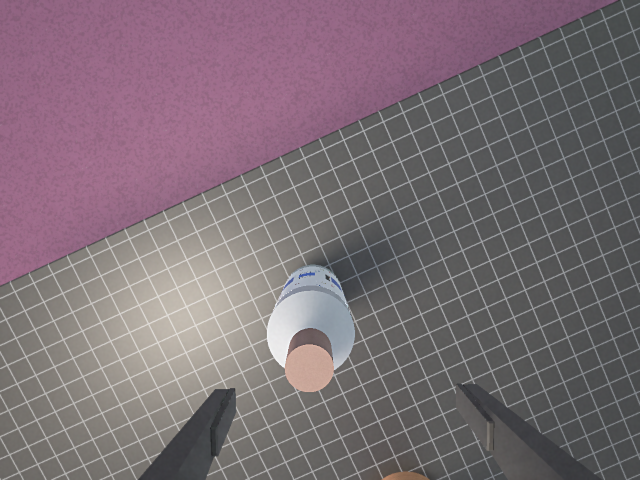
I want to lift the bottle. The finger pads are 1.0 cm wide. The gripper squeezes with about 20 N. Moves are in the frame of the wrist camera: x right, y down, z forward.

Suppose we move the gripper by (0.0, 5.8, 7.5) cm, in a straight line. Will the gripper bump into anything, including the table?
No.

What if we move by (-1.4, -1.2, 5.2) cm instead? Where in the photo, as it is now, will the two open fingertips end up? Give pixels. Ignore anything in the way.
(233, 332) and (390, 329)

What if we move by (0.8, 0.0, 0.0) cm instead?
(257, 399) and (476, 395)

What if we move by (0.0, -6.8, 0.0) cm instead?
(236, 217) and (455, 214)

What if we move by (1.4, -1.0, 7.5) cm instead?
(290, 324) and (429, 322)

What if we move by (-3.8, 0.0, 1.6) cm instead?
(155, 382) and (351, 378)

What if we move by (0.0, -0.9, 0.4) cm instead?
(238, 371) and (451, 367)

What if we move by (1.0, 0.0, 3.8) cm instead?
(274, 364) and (445, 360)
